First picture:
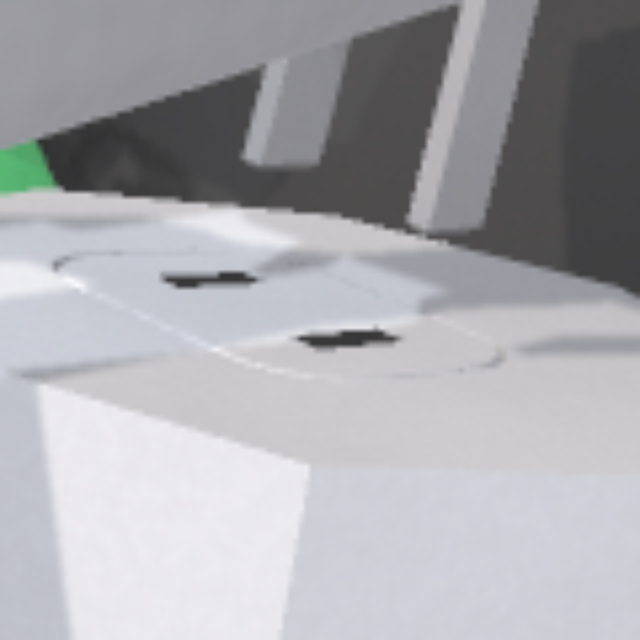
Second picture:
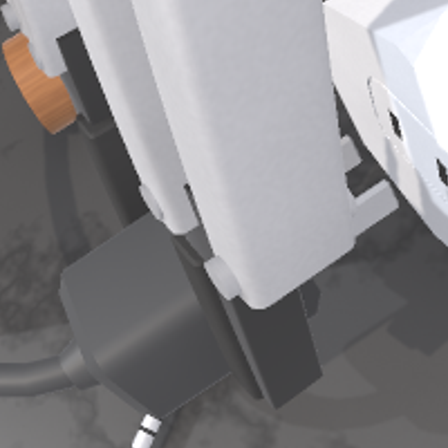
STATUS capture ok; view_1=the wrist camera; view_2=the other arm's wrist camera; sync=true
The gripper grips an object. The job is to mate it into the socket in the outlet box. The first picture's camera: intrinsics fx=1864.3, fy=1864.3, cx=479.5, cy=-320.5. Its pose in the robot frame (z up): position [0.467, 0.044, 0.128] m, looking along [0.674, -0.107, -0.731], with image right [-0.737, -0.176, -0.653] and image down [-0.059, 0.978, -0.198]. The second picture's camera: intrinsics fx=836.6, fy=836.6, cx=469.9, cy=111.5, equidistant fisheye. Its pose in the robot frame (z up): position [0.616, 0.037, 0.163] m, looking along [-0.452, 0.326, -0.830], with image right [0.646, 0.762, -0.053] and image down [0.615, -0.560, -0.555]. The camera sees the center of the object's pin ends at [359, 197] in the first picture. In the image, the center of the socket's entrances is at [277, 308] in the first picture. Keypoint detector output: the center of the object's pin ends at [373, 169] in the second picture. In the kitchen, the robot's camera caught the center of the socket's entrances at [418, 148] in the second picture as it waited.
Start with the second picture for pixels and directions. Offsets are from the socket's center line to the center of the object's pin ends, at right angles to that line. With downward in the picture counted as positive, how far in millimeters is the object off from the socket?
-1.7 mm

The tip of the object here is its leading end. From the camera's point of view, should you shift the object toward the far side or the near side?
The near side

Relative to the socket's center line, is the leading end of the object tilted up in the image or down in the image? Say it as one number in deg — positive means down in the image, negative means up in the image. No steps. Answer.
2

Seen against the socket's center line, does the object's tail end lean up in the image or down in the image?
Up

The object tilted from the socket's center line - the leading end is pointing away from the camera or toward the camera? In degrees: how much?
Toward, 4°

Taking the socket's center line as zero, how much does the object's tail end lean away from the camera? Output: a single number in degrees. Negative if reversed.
4

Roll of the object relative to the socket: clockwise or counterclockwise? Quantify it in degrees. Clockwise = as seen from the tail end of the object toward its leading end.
Counterclockwise, 11°

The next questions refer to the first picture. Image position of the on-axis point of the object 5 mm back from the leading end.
[379, 117]

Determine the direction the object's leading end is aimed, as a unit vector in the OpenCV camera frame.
[-0.25, 0.97, -0.09]

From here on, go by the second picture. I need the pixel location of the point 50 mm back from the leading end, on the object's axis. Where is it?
[127, 334]

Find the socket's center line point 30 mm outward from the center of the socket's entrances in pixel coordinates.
[272, 256]

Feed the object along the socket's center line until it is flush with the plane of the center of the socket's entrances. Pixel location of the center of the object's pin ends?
[408, 143]

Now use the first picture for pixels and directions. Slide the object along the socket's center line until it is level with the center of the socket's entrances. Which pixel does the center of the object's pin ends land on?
[337, 321]

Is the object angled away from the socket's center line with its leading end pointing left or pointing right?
Left

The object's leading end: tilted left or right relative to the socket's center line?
Left
